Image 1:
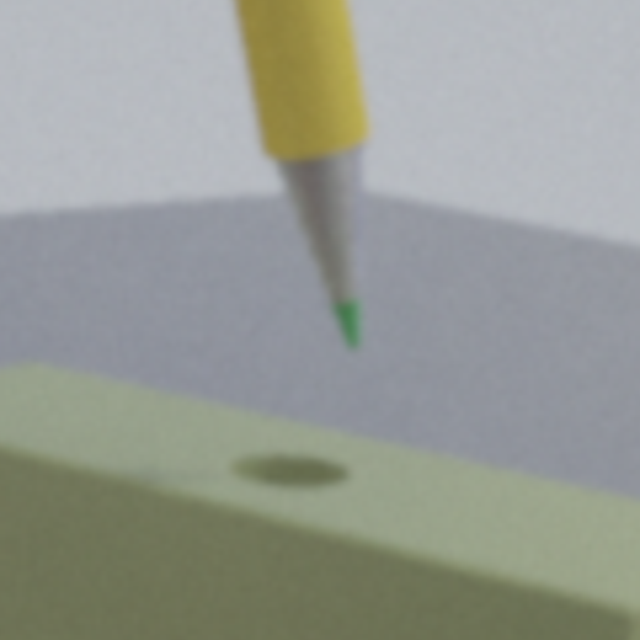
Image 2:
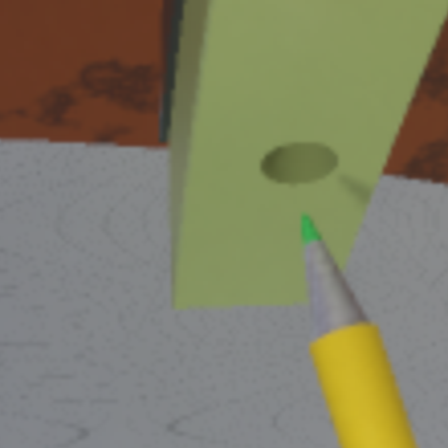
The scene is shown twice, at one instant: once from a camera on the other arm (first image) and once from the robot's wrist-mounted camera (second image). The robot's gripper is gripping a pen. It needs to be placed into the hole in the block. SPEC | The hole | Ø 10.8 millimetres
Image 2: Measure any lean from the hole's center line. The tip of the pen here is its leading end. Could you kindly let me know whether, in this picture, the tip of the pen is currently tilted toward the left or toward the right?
The tip is tilted toward the left.
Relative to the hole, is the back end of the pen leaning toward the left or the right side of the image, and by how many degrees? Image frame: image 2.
Toward the right side, 12 degrees
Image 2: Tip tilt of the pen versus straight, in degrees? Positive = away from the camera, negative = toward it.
-9°
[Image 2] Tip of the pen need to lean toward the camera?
No
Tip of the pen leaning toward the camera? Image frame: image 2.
Yes
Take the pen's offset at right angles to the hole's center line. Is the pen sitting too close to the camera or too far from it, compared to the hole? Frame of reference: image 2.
Too close
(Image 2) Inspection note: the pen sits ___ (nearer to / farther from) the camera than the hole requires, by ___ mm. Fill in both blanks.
Nearer to, 5.4 mm
